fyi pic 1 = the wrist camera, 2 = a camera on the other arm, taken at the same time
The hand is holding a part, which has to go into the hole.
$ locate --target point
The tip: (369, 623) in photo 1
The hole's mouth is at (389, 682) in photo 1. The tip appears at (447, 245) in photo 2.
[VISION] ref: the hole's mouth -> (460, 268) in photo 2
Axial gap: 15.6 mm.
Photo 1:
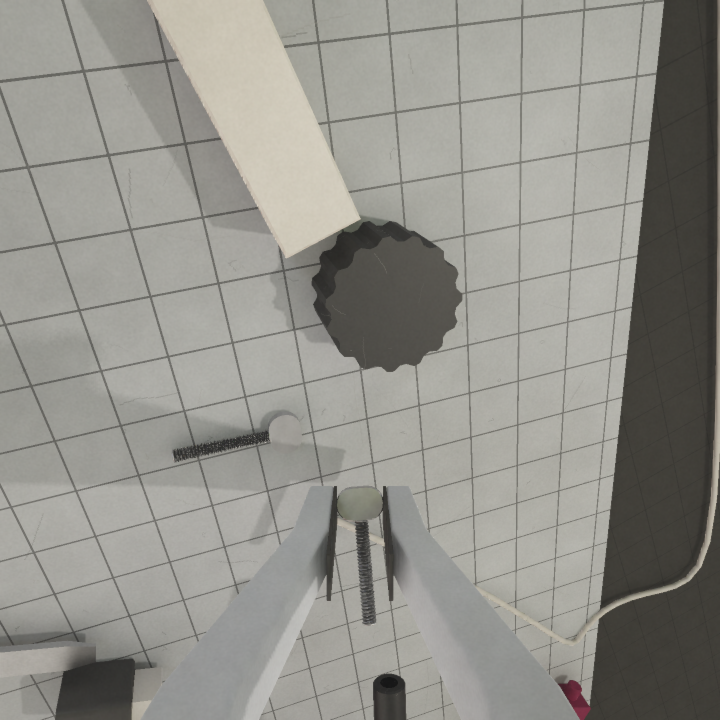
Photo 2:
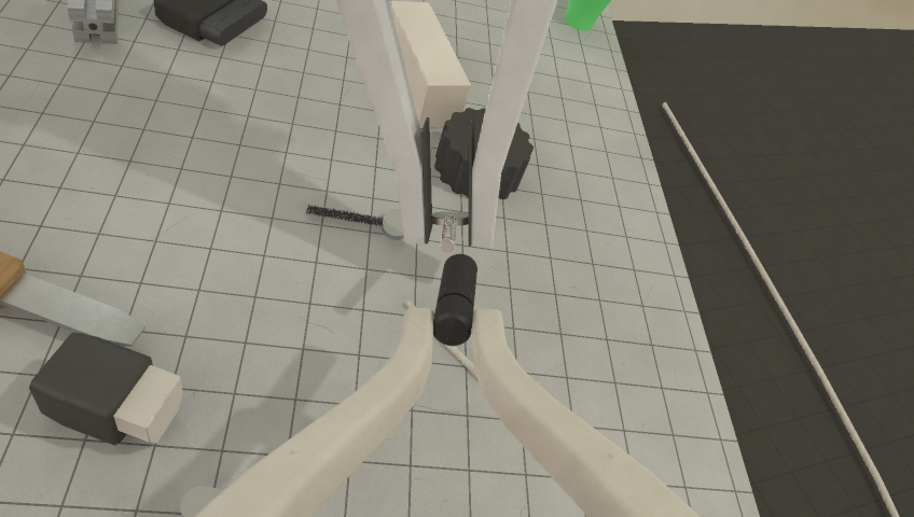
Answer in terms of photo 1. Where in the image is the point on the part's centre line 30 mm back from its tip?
(360, 509)
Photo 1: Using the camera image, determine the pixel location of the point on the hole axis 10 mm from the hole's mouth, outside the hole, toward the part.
(388, 646)
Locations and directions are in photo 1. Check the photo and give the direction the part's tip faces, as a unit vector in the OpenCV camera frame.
[0.08, 0.99, -0.10]
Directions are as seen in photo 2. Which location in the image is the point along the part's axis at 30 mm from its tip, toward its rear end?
(450, 219)
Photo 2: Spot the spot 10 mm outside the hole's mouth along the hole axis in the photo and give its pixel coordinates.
(463, 250)
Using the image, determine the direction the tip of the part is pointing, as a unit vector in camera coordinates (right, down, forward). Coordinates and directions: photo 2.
[-0.02, 0.30, -0.95]
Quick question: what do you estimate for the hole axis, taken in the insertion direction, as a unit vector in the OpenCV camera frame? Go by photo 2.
[-0.07, 0.46, -0.89]
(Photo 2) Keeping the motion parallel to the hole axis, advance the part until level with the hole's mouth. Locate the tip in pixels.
(442, 272)
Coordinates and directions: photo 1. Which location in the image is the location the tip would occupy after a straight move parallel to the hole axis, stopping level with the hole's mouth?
(371, 679)
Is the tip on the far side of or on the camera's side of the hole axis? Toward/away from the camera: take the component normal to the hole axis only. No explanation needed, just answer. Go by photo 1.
far side
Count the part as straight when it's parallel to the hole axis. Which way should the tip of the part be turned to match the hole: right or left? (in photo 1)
Left
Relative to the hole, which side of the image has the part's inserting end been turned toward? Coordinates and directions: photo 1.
Right
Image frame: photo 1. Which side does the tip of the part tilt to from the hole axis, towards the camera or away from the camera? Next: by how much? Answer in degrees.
towards, 10 degrees
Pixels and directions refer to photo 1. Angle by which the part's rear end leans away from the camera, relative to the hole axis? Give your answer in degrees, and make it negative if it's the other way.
10
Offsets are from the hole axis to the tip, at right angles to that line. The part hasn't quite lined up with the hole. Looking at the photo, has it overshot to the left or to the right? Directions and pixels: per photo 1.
It has overshot to the left.
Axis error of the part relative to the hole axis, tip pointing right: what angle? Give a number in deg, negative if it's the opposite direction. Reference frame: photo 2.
1
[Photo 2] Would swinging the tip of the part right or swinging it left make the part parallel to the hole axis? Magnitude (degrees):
left, 1 degree
